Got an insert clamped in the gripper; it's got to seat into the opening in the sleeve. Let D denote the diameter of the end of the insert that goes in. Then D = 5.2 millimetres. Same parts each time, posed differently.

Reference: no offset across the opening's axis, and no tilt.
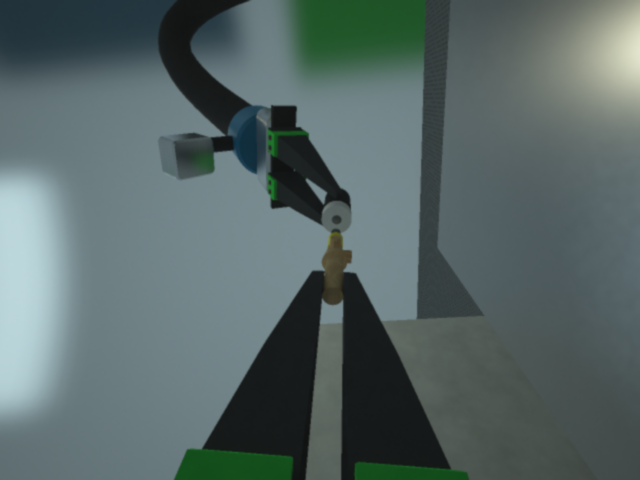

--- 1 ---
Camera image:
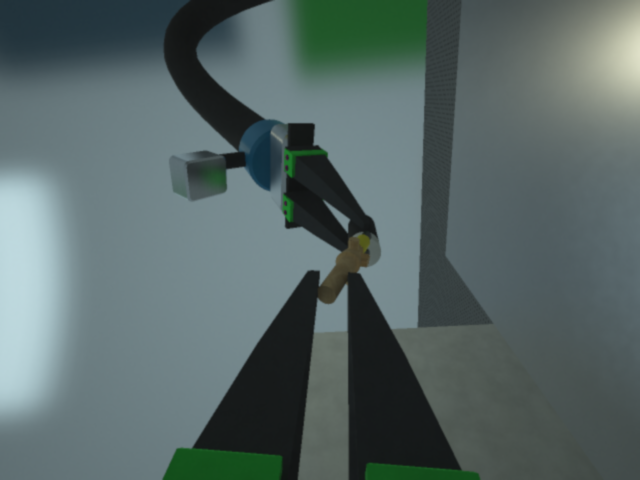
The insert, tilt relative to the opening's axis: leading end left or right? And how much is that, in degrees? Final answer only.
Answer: Right, 18°
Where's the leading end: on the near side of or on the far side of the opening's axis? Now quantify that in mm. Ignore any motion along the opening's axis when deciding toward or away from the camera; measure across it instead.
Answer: Near side, 11 mm

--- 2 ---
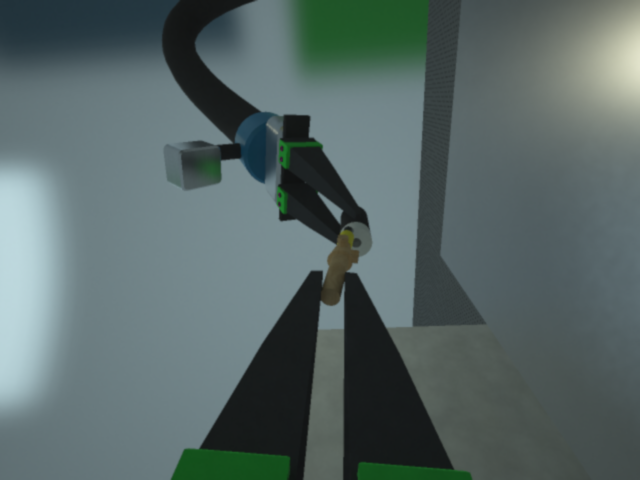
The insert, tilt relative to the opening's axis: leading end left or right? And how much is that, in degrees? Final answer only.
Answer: Right, 7°
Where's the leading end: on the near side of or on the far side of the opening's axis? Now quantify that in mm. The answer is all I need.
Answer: Near side, 9 mm

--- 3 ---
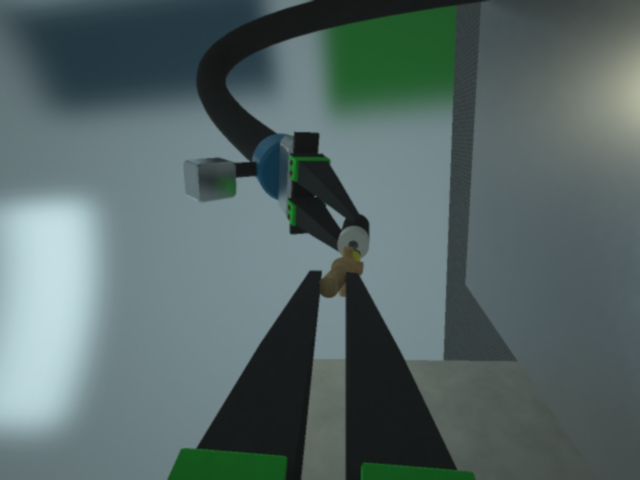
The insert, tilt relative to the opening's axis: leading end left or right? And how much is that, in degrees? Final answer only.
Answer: Right, 8°
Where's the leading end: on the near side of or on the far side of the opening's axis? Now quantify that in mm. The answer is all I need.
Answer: Far side, 2 mm

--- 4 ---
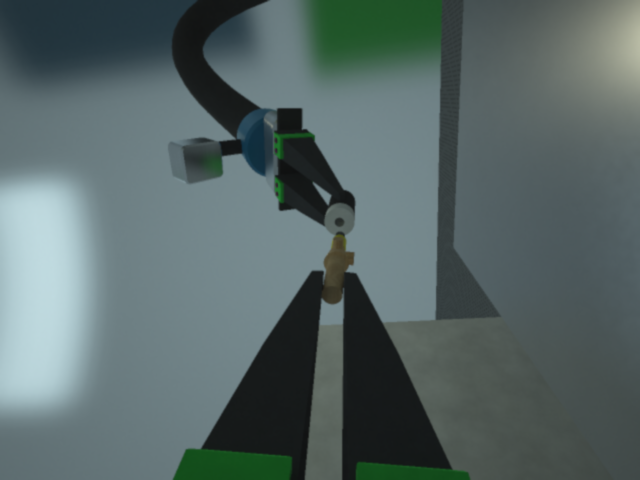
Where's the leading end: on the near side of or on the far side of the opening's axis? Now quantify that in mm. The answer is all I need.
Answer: 0 mm

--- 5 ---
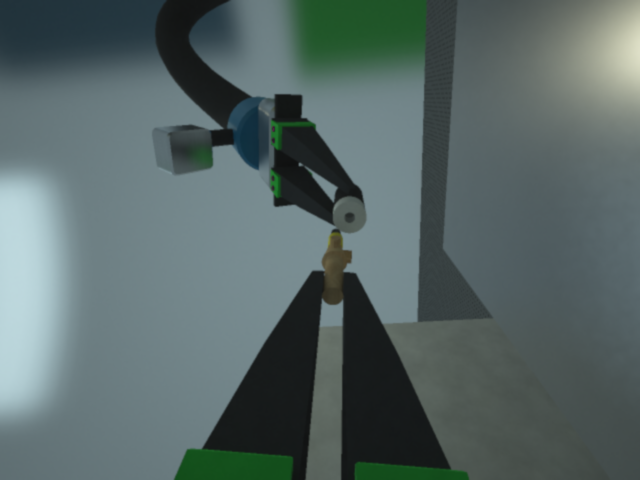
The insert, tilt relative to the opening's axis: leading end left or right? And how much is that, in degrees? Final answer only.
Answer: 0°
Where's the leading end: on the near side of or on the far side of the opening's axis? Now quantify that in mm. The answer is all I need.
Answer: Far side, 8 mm
